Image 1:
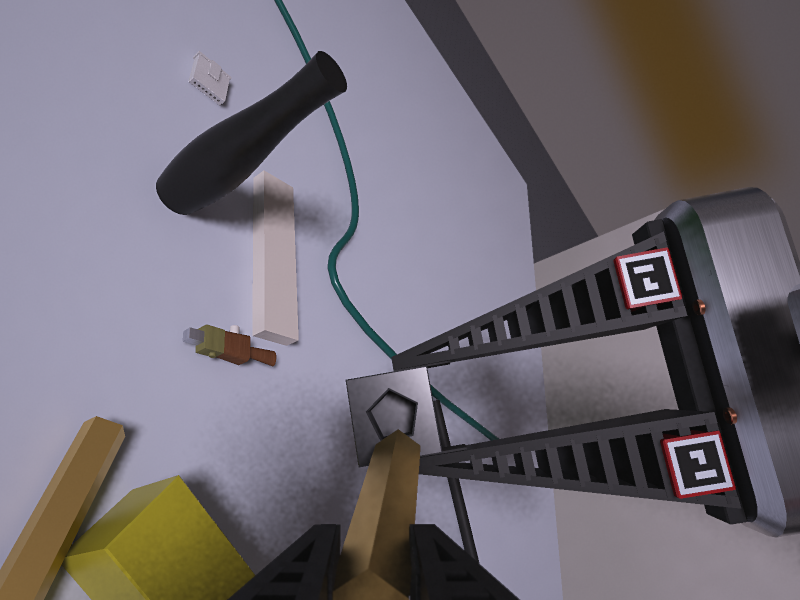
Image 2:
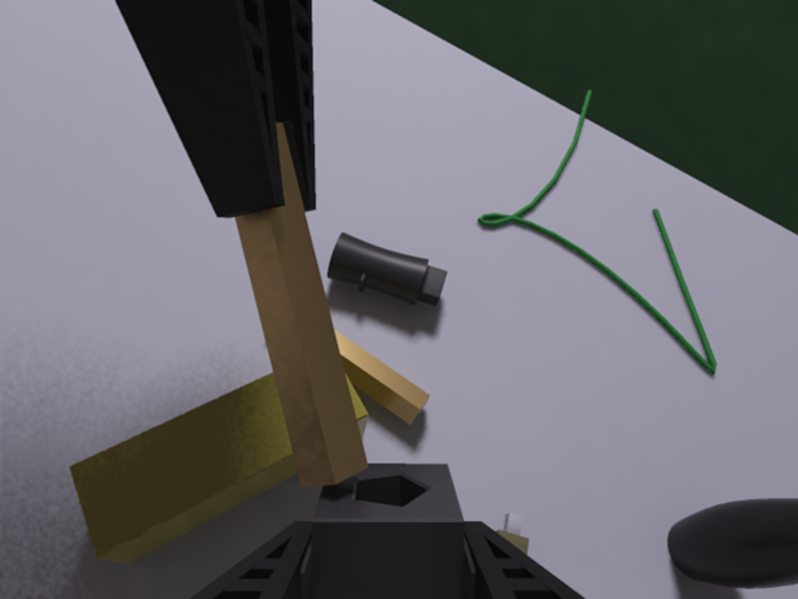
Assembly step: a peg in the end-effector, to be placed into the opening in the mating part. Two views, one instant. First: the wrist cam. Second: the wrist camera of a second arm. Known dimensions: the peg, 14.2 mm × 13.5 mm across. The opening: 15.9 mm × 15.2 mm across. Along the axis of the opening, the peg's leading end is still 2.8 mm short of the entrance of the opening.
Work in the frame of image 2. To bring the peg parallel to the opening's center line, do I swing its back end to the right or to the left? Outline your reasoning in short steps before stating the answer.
Tip at (335, 473)
50 mm back along its center line: (278, 243)
If it were straight, that would be at (334, 234)
The difference has a component of 59.6 px to the left
At about 4.86 px/mm, that's 59.6 / 4.86 = 12.3 mm
Its back end leans asin(12.3 / 50) = 14° that way, so its tip points to the right
So: Right

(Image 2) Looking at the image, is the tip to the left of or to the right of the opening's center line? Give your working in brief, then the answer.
Tip at (335, 473), opening at (388, 487)
Gap along the axis ≈ 2.8 mm
Pushed straight in, it lands at (335, 487)
Its miss has a component of 53.4 px to the left
Scale that way ≈ 4.77 px/mm
Offset = 53.4 / 4.77 = 11.2 mm
So: Left

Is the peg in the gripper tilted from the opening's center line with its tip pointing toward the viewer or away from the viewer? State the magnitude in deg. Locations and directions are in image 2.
Toward, 7°

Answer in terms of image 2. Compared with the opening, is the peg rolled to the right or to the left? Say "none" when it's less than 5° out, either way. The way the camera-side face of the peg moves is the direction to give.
Left

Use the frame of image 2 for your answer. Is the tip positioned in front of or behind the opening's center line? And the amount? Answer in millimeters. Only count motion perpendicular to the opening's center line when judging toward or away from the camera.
Behind, 0.9 mm

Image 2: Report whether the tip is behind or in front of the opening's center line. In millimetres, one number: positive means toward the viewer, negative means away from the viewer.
-0.9
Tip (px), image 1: (398, 452)
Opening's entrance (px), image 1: (393, 415)
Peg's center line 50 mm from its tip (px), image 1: (382, 535)
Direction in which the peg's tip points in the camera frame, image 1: [0.07, -0.08, 0.99]
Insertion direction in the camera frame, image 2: [-0.01, 1.00, 0.08]
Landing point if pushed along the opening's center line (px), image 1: (398, 451)

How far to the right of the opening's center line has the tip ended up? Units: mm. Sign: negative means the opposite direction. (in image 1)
1.6

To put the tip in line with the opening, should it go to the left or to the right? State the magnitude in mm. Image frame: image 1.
Left, 1.6 mm
